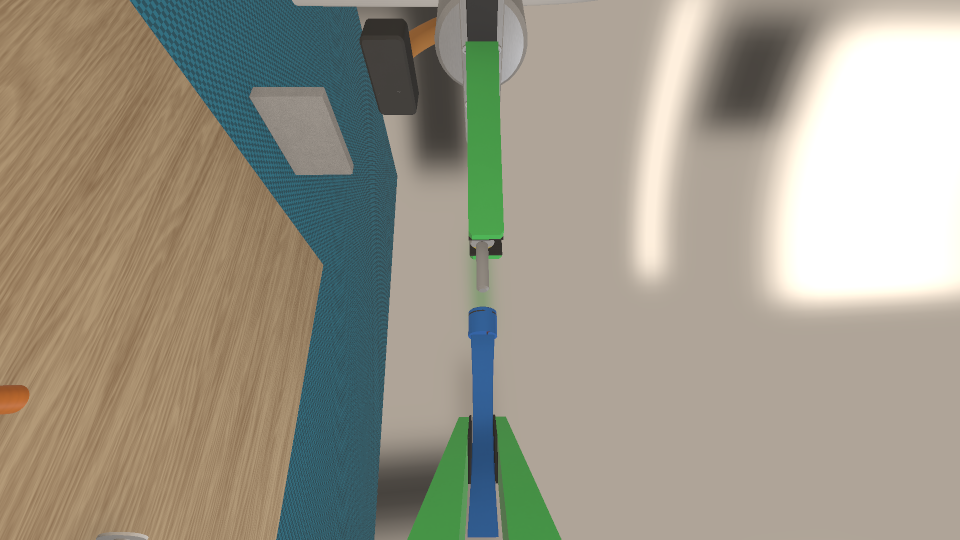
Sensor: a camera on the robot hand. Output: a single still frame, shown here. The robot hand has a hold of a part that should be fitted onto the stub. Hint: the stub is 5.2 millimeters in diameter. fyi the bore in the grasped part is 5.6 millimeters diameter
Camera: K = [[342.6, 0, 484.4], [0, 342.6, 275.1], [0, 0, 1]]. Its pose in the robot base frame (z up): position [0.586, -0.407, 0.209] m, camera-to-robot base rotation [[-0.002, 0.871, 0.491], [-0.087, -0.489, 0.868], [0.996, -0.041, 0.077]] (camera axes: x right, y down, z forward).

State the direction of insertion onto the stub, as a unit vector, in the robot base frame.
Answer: [-0.50, 0.86, 0.06]
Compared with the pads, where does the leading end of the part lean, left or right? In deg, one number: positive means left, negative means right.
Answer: -1
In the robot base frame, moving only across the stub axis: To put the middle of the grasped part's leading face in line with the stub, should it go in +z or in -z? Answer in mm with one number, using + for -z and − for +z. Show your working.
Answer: Move right ≈ 0.2 mm, along [-0.01, -0.07, 1.00]
Move away from the camera ≈ -9.5 mm, along [0.87, 0.50, 0.05]
z: 0.2 × 1.0 + -9.5 × 0.05 = -0.3 mm
Answer: 0.3
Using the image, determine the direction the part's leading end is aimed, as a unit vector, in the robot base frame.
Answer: [-0.50, 0.86, 0.07]
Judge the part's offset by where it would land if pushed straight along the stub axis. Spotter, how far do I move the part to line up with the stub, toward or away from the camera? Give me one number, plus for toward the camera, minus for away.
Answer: +9.5 mm
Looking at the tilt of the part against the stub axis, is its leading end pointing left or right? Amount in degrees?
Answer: right, 1°
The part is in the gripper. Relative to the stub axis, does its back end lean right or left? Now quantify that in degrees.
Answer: left, 1°
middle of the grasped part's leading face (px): (482, 312)
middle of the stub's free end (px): (482, 290)
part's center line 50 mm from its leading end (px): (482, 445)
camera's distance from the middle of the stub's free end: 13.8 cm
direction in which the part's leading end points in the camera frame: [0.00, -0.86, 0.50]
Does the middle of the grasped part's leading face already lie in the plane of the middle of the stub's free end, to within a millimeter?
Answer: no
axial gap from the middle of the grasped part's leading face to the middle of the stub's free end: 5.2 mm
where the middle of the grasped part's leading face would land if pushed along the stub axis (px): (482, 301)
